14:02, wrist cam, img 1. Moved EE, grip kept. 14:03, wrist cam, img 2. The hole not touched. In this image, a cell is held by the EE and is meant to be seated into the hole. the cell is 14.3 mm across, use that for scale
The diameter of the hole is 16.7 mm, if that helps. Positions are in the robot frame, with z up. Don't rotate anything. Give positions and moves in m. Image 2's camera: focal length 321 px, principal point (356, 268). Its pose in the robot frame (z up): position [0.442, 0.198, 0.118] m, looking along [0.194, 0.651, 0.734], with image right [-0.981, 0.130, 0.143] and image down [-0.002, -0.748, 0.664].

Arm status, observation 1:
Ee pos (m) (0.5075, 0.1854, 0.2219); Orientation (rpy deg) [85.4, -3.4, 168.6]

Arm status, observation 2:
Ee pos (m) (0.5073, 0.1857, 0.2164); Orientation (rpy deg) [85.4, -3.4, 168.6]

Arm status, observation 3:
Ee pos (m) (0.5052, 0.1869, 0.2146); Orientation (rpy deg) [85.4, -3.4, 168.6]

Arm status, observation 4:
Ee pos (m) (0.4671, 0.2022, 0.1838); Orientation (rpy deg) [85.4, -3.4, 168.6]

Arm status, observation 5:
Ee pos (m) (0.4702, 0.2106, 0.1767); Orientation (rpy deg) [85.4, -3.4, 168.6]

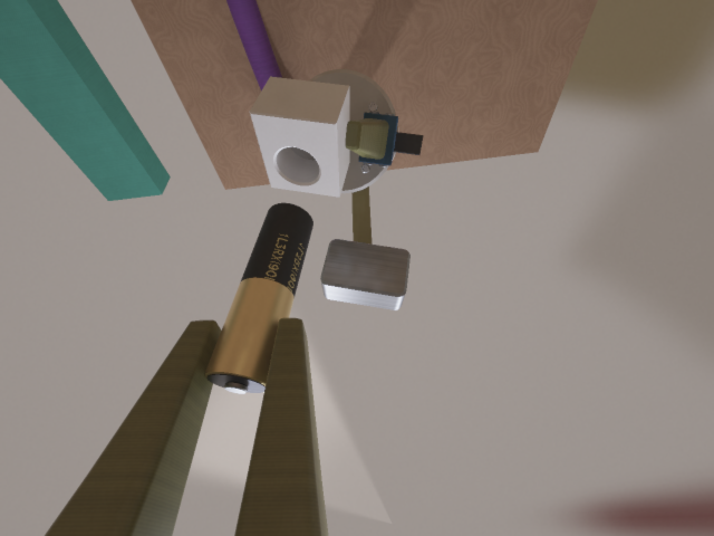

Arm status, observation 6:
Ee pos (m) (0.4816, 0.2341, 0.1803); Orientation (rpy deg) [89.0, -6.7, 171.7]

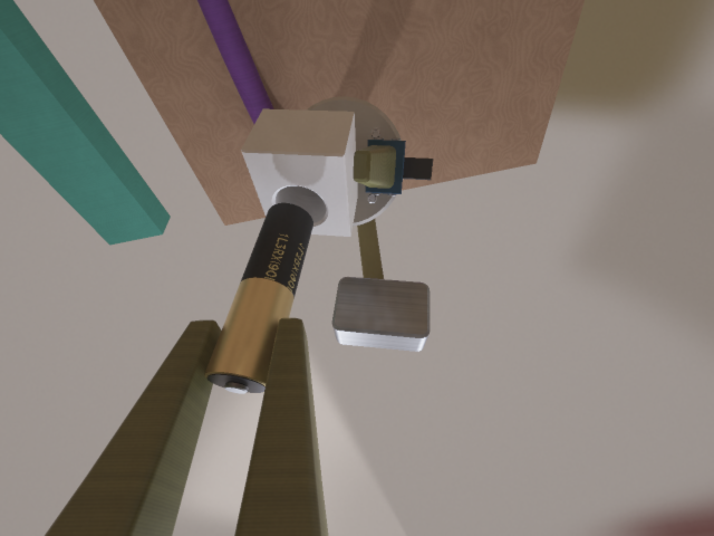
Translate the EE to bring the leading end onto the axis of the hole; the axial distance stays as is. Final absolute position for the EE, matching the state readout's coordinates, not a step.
(0.4804, 0.2342, 0.1817)
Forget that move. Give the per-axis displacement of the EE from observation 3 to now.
(-0.0236, 0.0472, -0.0343)
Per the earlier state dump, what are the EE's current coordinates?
(0.4816, 0.2341, 0.1803)
